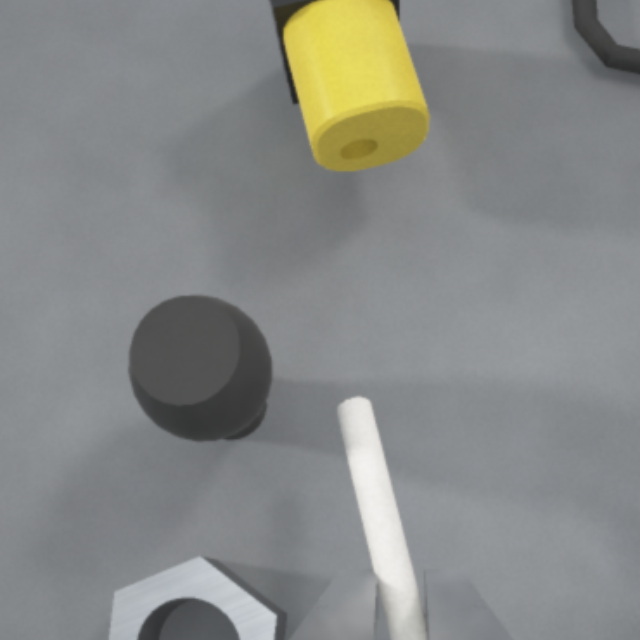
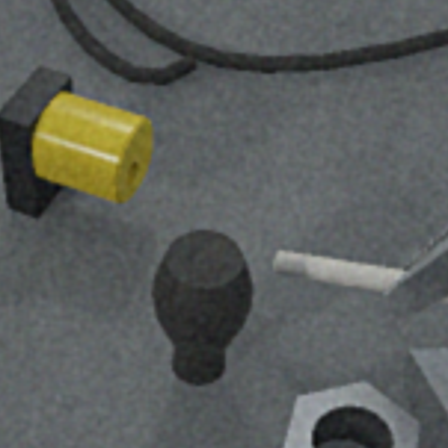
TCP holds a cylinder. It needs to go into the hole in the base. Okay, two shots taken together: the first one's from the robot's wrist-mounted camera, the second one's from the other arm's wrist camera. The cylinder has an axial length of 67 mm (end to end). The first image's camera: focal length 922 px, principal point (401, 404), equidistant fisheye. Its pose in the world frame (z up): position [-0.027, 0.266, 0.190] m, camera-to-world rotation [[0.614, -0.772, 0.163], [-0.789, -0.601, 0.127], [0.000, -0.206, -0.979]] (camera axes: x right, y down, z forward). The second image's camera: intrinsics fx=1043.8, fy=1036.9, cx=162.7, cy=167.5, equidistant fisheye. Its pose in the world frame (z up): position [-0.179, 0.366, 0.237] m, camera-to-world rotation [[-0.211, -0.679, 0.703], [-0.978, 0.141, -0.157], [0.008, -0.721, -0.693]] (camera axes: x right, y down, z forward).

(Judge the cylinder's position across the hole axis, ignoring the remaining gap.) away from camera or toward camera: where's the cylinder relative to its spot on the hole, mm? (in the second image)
toward camera, 9.1 mm
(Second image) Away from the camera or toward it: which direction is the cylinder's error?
Toward the camera.
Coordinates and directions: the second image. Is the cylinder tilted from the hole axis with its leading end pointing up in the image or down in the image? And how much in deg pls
9 degrees down
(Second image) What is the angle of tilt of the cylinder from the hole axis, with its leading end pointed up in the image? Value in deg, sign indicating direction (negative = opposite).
-9
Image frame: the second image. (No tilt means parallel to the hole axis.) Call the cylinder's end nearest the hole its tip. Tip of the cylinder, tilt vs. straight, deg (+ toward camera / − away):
-12°
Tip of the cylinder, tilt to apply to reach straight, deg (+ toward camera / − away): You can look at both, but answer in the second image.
12°
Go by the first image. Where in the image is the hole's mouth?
(358, 149)
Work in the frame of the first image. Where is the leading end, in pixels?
(353, 404)
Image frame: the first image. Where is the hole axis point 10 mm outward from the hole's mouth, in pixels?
(371, 192)
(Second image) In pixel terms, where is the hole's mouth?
(132, 173)
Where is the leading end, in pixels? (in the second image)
(277, 261)
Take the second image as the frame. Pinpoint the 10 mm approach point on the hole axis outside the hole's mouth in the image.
(162, 184)
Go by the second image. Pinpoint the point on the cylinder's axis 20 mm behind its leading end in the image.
(346, 273)
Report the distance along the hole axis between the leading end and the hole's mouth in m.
0.0510 m
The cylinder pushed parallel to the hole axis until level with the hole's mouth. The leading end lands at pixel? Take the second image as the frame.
(110, 204)
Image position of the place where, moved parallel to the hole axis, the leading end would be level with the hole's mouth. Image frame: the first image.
(291, 166)
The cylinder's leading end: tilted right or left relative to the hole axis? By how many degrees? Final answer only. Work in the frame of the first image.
0 degrees
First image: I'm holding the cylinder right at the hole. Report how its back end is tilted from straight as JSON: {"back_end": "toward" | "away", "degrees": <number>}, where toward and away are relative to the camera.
{"back_end": "toward", "degrees": 15}
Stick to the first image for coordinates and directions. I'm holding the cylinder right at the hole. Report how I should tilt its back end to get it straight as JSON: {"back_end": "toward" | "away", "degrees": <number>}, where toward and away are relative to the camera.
{"back_end": "away", "degrees": 15}
